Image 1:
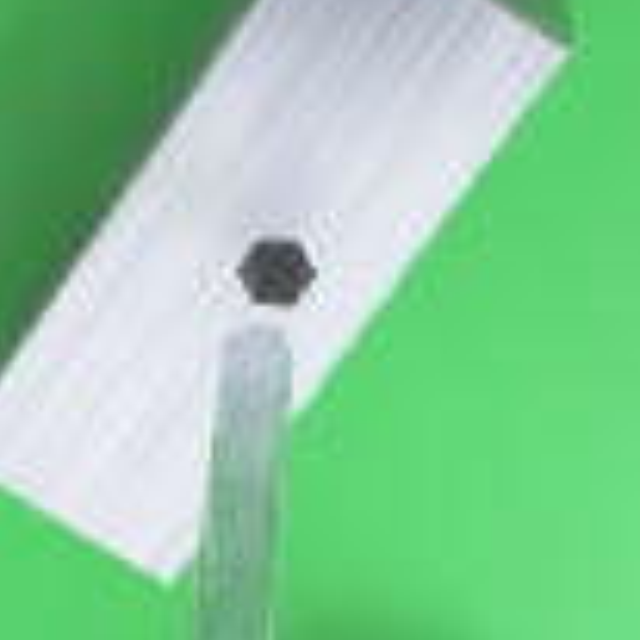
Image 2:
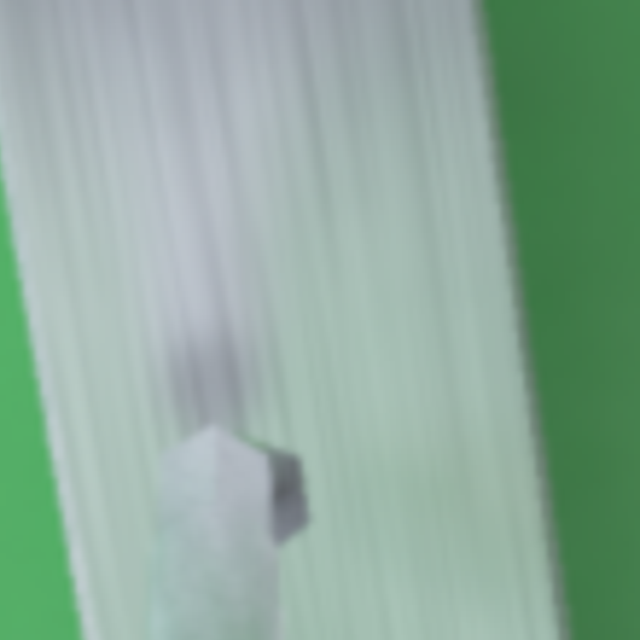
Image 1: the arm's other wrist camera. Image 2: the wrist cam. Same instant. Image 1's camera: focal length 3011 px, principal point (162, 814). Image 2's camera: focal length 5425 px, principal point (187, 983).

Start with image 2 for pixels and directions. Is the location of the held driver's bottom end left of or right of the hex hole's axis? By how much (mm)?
1.3 mm left
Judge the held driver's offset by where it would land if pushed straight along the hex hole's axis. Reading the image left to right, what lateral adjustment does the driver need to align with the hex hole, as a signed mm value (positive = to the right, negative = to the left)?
+1.3 mm
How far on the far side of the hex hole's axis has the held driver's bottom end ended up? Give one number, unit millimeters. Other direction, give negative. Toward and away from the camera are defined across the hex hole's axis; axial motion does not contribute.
-2.9
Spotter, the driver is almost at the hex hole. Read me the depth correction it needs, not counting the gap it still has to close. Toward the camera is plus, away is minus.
-2.9 mm
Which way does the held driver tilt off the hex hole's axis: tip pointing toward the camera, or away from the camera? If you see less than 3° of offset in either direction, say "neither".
neither
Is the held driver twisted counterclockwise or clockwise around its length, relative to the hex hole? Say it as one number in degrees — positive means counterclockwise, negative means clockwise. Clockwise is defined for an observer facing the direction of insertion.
-10
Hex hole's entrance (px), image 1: (276, 272)
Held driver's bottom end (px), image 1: (259, 350)
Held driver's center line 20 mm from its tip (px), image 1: (246, 481)
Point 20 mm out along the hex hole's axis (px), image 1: (265, 394)
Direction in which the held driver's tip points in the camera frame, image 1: [0.07, -0.55, 0.83]
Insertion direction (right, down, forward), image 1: [0.07, -0.55, 0.83]
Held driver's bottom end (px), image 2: (213, 483)
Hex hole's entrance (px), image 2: (246, 498)
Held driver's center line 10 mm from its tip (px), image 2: (213, 566)
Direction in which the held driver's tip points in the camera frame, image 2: [0.00, -0.41, 0.91]
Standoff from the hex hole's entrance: 6.5 mm
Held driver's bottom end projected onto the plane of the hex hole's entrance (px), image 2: (213, 431)
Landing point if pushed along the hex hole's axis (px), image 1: (262, 312)
